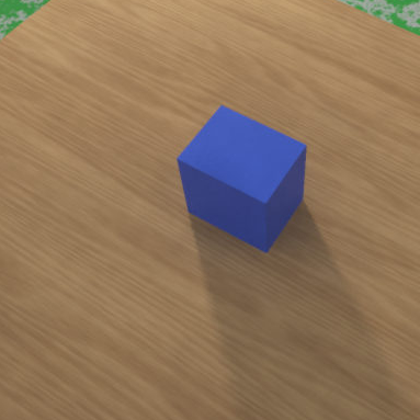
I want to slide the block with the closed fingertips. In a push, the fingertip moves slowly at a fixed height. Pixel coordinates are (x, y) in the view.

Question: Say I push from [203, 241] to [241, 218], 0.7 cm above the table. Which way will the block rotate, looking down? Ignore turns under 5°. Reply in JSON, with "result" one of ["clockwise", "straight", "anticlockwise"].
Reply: {"result": "anticlockwise"}
